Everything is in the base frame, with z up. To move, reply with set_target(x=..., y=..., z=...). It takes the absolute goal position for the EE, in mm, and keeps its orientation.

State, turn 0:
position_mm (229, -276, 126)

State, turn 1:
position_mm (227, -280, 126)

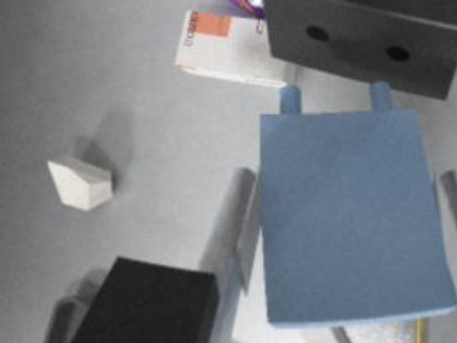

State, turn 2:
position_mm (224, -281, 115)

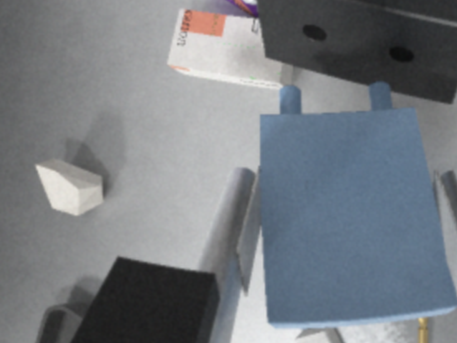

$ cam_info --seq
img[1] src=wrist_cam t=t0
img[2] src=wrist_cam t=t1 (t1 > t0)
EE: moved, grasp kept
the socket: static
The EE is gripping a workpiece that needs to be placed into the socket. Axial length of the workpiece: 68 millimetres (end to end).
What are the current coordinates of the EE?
(224, -281, 115)

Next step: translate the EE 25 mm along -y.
set_target(x=224, y=-306, z=115)
